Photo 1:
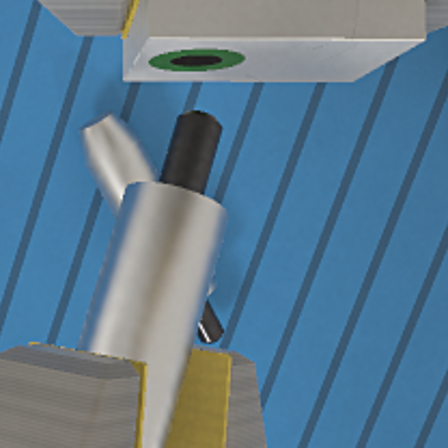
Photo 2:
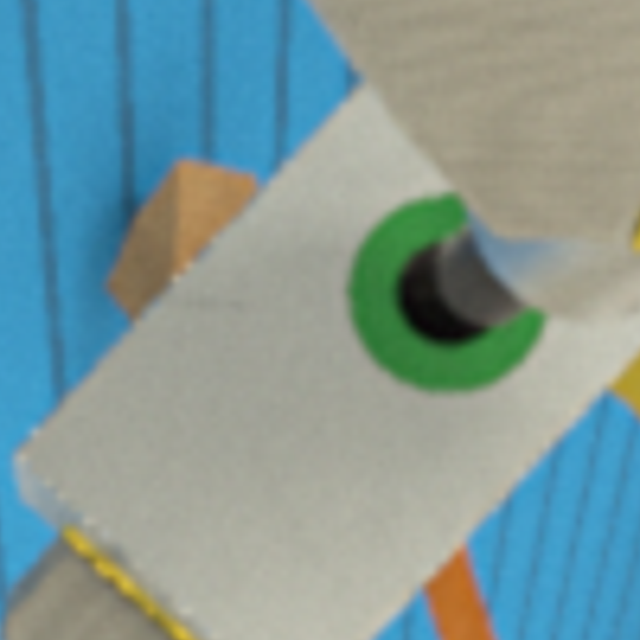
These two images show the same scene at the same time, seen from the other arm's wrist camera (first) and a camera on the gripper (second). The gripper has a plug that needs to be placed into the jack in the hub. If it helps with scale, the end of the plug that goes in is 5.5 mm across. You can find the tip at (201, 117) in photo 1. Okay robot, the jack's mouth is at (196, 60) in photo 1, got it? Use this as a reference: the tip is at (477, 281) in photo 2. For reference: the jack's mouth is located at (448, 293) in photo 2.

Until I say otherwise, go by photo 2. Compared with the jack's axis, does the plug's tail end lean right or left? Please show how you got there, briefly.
Tip at (477, 281)
10 mm back along its center line: (567, 213)
If it were straight, that would be at (503, 233)
The difference has a component of 65.4 px right
At about 20.15 px/mm, that's 65.4 / 20.15 = 3.2 mm
Its tail end leans asin(3.2 / 10) = 19° that way, so its tip points left
So: Right
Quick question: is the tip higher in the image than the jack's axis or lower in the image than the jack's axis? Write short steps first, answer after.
Tip at (477, 281), jack at (448, 293)
Gap along the axis ≈ 7.1 mm
Pushed straight in, it lands at (460, 311)
Its miss has a component of 17.7 px toward the bottom of the picture
Scale that way ≈ 17.76 px/mm
Offset = 17.7 / 17.76 = 1.0 mm
So: Lower
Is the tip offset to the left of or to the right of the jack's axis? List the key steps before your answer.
Tip at (477, 281), jack at (448, 293)
Gap along the axis ≈ 7.1 mm
Pushed straight in, it lands at (460, 311)
Its miss has a component of 11.9 px right
Scale that way ≈ 18.0 px/mm
Offset = 11.9 / 18.0 = 0.7 mm
So: Right
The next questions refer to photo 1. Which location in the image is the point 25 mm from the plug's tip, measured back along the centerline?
(142, 318)
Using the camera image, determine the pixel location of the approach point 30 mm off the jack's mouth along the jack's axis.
(199, 312)
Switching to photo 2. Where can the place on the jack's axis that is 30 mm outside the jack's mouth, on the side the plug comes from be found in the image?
(528, 140)
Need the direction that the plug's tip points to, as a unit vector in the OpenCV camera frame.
[-0.32, 0.18, 0.93]
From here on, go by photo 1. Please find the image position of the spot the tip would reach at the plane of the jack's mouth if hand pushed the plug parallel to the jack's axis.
(200, 58)
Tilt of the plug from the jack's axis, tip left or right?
Right
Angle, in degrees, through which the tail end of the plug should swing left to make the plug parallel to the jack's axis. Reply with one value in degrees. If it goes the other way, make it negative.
-16
